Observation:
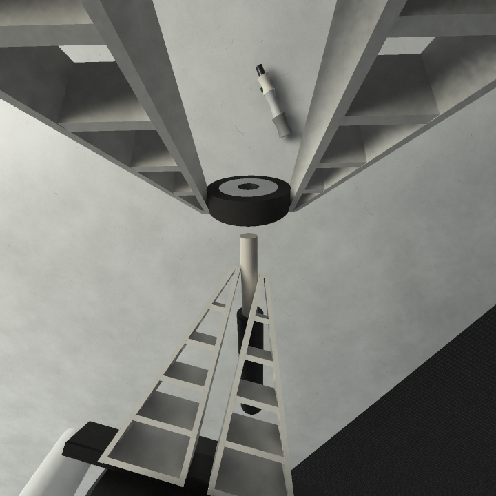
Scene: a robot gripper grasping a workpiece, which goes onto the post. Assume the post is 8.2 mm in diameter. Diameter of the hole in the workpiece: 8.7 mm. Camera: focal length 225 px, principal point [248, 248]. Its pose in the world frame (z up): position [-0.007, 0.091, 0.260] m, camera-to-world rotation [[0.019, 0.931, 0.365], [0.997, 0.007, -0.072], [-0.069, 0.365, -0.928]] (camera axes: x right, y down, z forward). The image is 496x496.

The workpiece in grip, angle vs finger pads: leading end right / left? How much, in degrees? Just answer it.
0°
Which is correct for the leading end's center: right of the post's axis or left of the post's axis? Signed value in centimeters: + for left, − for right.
-0.04
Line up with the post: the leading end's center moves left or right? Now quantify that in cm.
left, 0.04 cm
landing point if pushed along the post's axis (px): [249, 237]
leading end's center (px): [248, 209]
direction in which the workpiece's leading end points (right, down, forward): [0.02, 0.84, 0.54]
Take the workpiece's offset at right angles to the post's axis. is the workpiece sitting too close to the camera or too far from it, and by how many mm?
too close to the camera, 2.5 mm
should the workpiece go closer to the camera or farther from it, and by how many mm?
farther from the camera, 2.5 mm
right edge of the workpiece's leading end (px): [288, 208]
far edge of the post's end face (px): [248, 232]
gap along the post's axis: 1.28 cm
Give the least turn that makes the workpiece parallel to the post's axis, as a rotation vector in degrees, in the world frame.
[0, -10, 1]
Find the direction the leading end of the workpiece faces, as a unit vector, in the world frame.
[0.98, -0.01, -0.19]
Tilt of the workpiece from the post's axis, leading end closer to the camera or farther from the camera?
farther
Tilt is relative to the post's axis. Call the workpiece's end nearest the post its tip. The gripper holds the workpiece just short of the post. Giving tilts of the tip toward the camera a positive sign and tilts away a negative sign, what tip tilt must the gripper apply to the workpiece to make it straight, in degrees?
+10°
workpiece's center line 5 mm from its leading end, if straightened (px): [248, 197]
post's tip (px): [248, 235]
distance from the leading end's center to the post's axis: 0.26 cm
